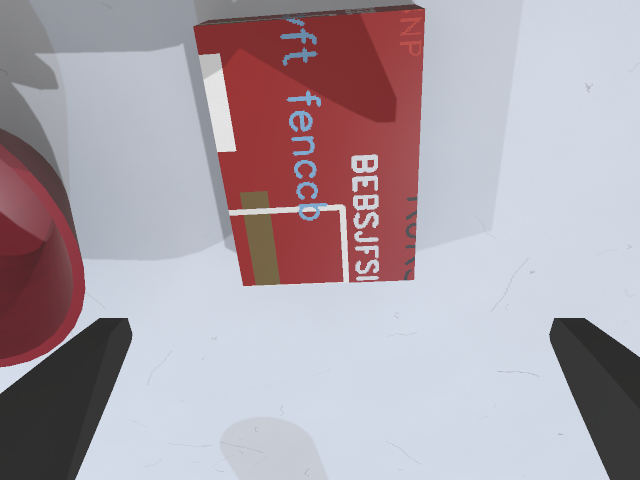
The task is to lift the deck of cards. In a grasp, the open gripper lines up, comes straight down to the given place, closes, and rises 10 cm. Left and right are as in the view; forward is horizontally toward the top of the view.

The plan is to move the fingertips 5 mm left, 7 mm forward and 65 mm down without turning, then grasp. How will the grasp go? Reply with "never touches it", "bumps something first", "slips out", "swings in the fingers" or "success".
success

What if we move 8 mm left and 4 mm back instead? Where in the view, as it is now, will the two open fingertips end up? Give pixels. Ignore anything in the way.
(94, 339) and (504, 339)

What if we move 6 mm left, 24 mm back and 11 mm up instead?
(105, 451) and (514, 455)
